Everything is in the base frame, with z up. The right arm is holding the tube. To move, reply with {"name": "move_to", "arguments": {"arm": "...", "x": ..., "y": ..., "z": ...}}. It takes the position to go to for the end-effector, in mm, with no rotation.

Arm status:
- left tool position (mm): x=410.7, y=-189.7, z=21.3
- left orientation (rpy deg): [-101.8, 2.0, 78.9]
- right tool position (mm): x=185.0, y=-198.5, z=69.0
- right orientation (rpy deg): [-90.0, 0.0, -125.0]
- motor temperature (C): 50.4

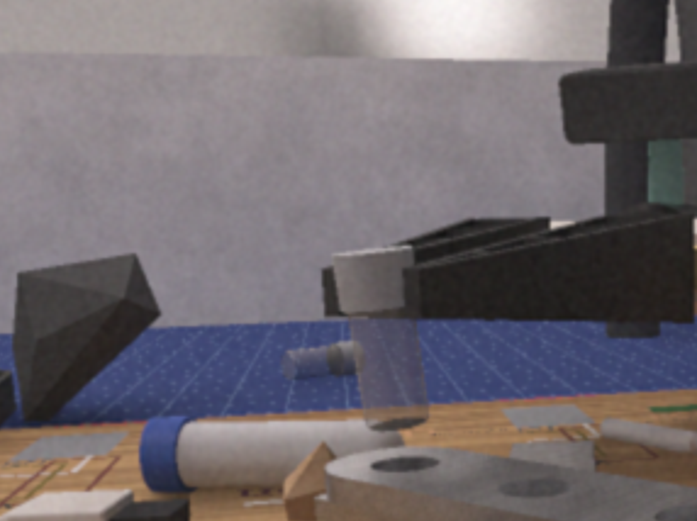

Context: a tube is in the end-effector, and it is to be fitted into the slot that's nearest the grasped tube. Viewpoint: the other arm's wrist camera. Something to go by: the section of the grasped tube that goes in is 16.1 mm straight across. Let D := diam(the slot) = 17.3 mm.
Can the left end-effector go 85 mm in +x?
{"name": "move_to", "arguments": {"arm": "left", "x": 495.7, "y": -189.7, "z": 21.3}}
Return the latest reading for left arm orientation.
[-101.8, 2.0, 78.9]
